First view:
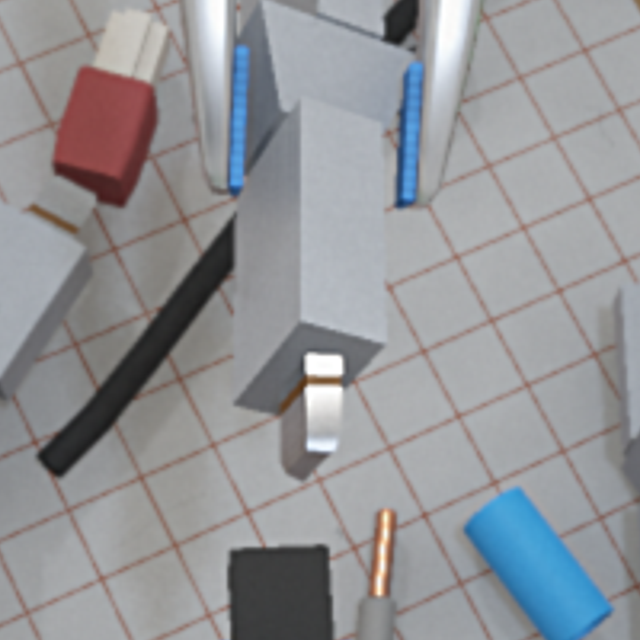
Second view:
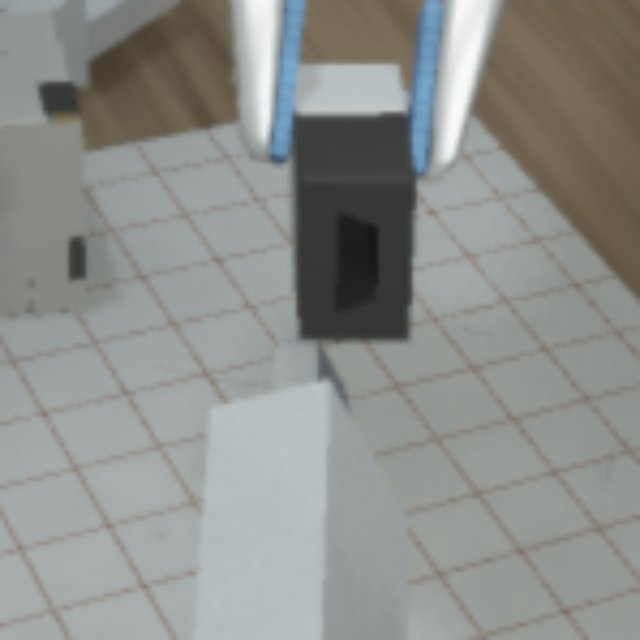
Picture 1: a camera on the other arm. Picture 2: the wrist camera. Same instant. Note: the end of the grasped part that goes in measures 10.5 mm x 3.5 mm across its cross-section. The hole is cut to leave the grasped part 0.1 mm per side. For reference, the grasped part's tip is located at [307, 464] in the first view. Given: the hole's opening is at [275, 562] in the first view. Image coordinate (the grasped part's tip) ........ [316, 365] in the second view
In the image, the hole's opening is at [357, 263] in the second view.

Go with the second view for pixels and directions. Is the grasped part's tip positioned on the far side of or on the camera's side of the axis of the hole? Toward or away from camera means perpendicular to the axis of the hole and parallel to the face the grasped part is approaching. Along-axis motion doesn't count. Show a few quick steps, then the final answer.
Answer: The second view: tip at [316, 365], hole at [357, 263]
The first view: tip at [307, 464], hole at [275, 562]
Let g be the gap along the axis, d the offset away from the second view's camera, and s the offset to the right in the second view
s ≈ -4.7 mm
In the second view it looks 8.4 mm out along the axis: 0.51 g + 0.86 d + 0.02 s = 8.4
In the first view it looks 10.8 mm out along the axis: 0.98 g - 0.2 d + 0.03 s = 10.8
Solving: g = 11.8 mm, d = 2.9 mm
Answer: Far side

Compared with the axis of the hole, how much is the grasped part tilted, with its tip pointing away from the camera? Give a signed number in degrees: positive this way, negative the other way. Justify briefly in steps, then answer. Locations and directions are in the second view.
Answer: Tip at [316, 365]
20 mm back along its center line: [309, 541]
If it were straight, that would be at [328, 498]
The difference has a component of 45.9 px away from the camera
At about 9.6 px/mm, that's 45.9 / 9.6 = 4.8 mm
Its back end leans asin(4.8 / 20) = 14° that way, so its tip points towards the camera
Answer: -14

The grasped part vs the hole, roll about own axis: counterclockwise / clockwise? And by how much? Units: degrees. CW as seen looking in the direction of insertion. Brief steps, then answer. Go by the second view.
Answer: Across its tip, its midline runs from [301, 368] to [330, 361]
Matched to the hole, that would run from [300, 364] to [331, 365]
So it's rolled about 22° counterclockwise
Answer: Counterclockwise, 22°
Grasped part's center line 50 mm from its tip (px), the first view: [307, 110]
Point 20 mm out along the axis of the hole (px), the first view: [265, 385]
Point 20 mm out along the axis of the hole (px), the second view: [371, 383]
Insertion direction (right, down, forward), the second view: [-0.08, -0.65, 0.76]
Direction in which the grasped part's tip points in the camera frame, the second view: [0.00, -0.82, 0.58]
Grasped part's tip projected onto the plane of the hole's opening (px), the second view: [310, 295]
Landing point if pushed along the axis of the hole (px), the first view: [313, 566]
